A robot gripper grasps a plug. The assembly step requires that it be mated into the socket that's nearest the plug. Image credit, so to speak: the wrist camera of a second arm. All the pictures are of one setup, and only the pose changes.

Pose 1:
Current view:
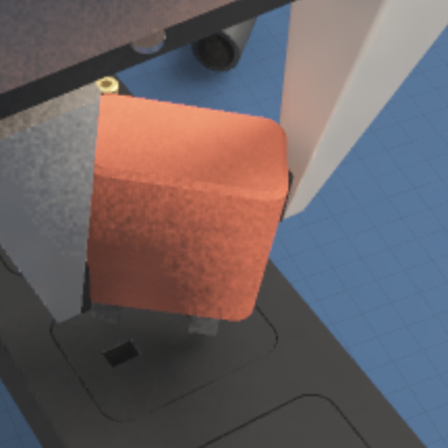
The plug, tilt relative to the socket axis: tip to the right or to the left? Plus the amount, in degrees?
left, 12°
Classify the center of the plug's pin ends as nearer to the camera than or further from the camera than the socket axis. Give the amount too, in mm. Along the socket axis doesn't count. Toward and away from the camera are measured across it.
nearer, 0.9 mm
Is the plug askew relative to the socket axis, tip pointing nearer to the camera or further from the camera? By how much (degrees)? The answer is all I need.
nearer, 2°

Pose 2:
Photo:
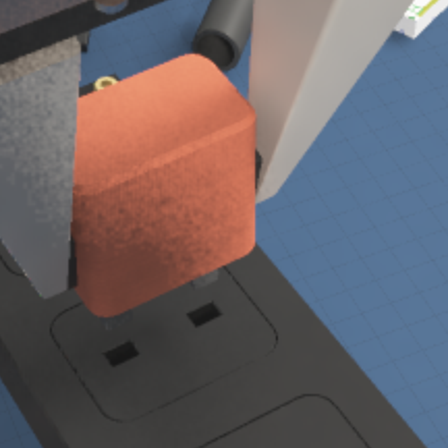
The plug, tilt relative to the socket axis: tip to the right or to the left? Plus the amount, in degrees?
0°
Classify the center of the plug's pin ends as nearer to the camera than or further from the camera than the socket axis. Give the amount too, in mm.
nearer, 0.1 mm
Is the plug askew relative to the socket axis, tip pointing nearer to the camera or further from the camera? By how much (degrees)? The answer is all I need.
0°

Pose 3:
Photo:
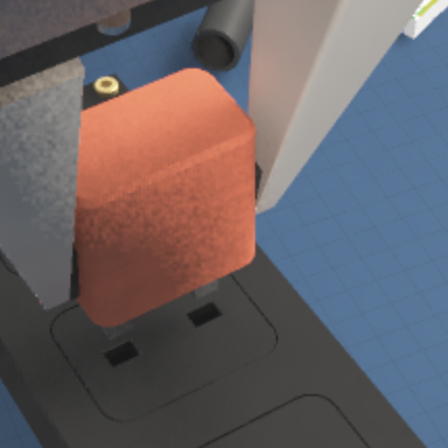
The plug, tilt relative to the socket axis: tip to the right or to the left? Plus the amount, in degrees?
0°
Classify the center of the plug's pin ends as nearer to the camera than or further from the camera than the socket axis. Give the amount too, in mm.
0.0 mm
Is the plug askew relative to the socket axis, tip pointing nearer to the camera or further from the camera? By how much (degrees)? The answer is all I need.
0°

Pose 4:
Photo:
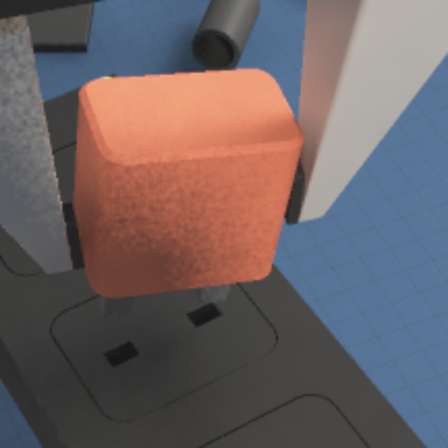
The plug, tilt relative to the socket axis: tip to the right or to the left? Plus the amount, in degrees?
left, 10°
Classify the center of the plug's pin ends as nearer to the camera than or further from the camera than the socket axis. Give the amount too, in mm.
nearer, 1.9 mm
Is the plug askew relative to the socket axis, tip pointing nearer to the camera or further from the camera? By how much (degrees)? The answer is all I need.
nearer, 3°

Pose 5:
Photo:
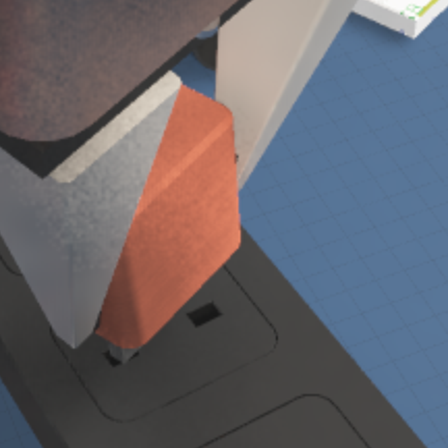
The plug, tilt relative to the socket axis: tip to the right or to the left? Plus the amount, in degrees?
right, 2°
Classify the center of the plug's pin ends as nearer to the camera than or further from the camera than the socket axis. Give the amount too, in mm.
nearer, 2.0 mm
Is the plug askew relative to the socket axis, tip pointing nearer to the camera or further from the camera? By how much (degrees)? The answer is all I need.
0°

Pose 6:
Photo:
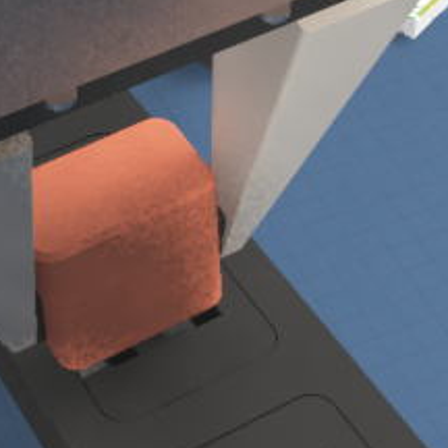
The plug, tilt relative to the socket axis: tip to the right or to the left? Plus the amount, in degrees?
right, 1°
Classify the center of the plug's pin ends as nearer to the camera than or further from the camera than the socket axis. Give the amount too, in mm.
nearer, 3.3 mm
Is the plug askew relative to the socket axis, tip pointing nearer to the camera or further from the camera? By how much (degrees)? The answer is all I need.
further, 1°

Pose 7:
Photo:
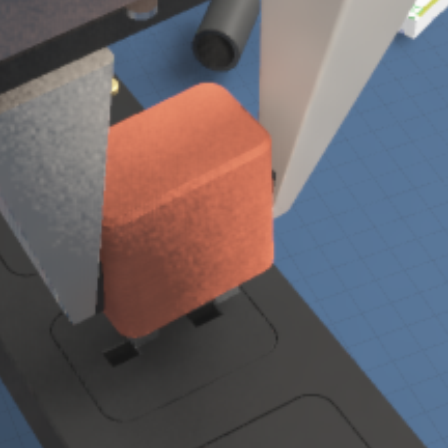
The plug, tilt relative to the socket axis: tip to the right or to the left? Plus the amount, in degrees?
right, 2°
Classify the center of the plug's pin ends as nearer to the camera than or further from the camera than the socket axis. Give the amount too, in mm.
further, 2.4 mm
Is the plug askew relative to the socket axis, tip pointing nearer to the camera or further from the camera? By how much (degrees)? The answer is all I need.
further, 1°

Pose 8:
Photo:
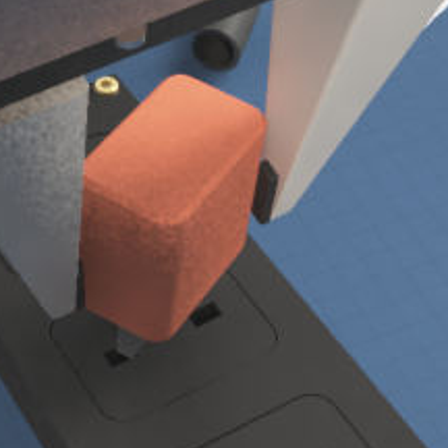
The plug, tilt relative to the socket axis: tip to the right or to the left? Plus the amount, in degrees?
left, 8°
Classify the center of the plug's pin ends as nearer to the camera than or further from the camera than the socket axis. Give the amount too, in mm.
further, 2.3 mm
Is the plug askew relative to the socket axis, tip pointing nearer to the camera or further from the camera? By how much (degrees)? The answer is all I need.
0°
